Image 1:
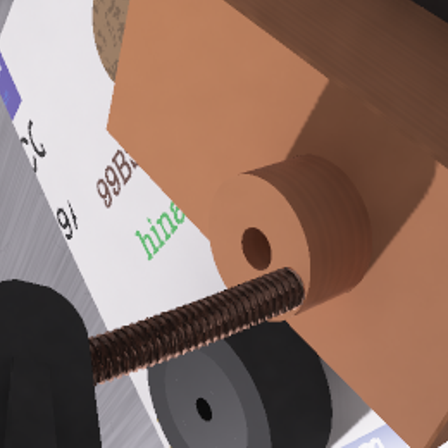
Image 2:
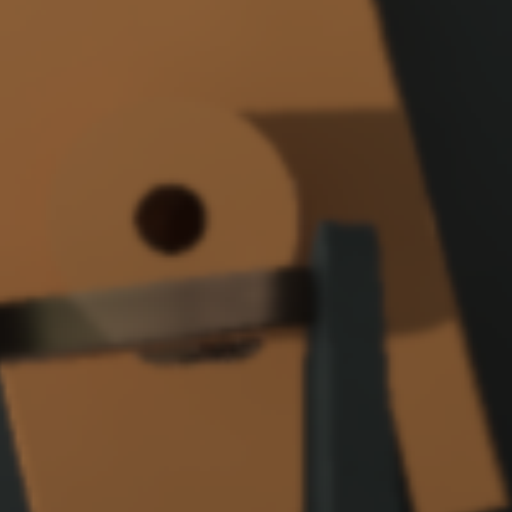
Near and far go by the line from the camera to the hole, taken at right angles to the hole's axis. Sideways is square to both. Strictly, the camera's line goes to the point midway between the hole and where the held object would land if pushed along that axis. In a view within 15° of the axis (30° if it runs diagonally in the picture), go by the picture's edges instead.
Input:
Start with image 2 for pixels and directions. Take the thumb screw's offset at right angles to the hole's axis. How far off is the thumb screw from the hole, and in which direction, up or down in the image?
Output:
8 mm down
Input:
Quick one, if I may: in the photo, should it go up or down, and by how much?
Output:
Up, 8 mm
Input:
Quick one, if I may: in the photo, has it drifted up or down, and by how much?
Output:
Down, 8 mm
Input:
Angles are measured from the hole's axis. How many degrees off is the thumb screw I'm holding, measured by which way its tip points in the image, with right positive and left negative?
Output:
3.5°
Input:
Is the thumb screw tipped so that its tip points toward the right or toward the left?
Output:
Its tip points toward the right.
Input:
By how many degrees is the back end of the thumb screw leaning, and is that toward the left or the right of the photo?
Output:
3.5°, toward the left.
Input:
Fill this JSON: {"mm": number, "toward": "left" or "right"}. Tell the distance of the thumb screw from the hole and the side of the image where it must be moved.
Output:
{"mm": 5, "toward": "left"}
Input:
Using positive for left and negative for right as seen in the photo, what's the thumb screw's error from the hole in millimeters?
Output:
-5 mm
